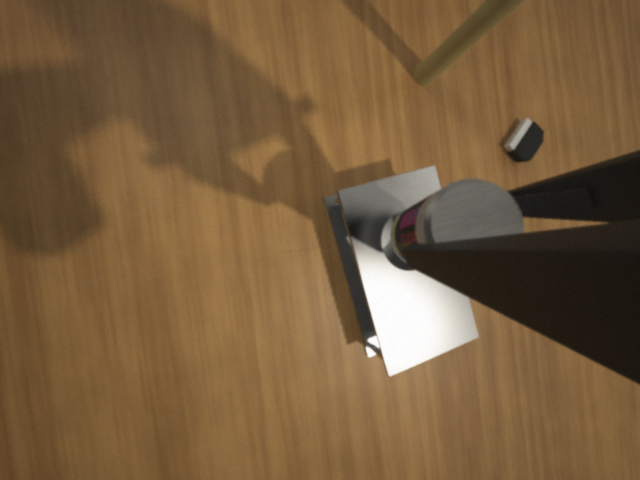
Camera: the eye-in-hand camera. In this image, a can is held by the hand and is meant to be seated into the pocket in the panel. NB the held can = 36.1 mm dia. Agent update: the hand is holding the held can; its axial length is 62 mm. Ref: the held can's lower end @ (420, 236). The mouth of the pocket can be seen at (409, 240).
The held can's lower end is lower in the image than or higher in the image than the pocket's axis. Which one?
Higher
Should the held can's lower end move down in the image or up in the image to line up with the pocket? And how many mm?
Down, 2.4 mm
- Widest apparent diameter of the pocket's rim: 61 px
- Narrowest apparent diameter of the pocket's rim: 55 px
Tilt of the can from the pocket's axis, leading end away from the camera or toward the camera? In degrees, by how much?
Away, 16°
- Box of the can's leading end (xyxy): [393, 209, 448, 263]
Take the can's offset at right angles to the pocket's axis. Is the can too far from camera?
No
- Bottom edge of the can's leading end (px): (421, 264)
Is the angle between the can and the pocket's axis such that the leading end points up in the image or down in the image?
Down
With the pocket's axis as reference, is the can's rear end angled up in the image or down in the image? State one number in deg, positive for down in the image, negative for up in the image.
-3
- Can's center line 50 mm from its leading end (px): (461, 228)
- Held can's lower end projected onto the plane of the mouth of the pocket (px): (403, 236)
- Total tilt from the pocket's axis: 17°
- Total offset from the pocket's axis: 5.2 mm
